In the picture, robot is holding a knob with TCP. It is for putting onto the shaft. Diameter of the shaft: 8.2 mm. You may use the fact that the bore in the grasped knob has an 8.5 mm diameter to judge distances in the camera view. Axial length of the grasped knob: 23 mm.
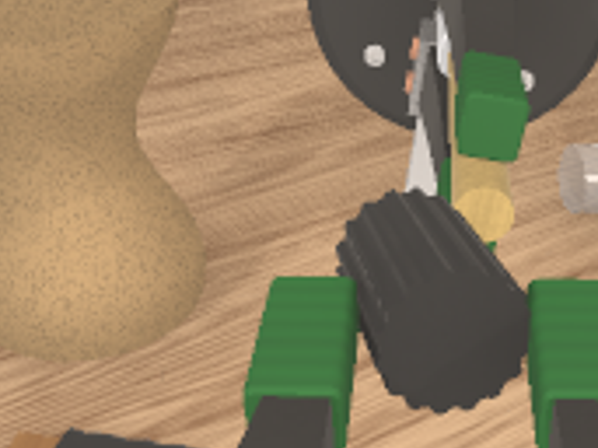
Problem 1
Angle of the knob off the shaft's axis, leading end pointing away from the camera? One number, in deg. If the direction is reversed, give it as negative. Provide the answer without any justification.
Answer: 6
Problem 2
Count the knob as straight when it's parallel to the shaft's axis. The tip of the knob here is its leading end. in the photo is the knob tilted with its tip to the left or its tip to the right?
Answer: left
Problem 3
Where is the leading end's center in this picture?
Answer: (403,253)
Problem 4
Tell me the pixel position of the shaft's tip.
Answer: (483,215)
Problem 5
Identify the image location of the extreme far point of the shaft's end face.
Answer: (482,242)
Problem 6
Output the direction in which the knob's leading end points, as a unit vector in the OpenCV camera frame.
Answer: [-0.26, -0.43, 0.86]
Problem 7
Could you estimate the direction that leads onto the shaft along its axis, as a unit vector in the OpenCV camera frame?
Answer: [0.01, -0.54, 0.84]
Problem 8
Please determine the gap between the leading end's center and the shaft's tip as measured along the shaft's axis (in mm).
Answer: 9.7 mm
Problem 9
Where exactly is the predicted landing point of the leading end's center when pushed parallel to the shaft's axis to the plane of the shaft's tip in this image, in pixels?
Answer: (406,215)
